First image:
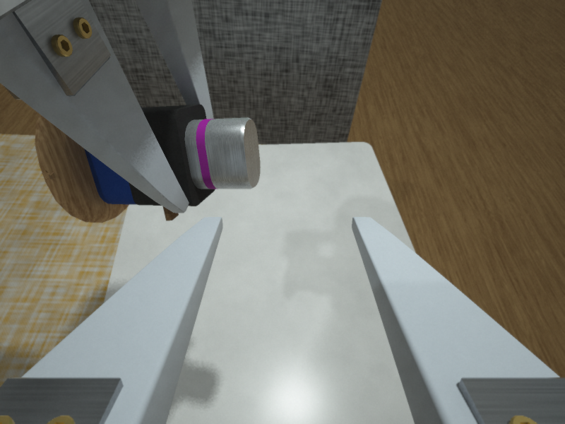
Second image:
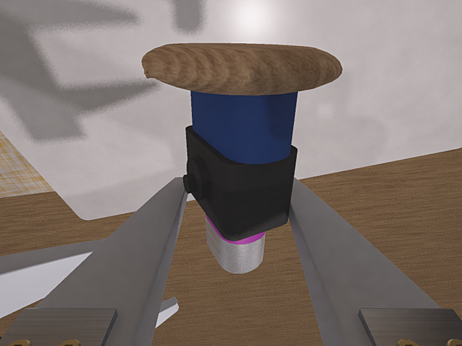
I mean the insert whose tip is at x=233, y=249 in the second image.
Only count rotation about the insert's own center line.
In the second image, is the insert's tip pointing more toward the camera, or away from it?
away
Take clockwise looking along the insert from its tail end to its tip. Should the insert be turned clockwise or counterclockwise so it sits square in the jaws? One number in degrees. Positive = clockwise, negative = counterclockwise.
+28
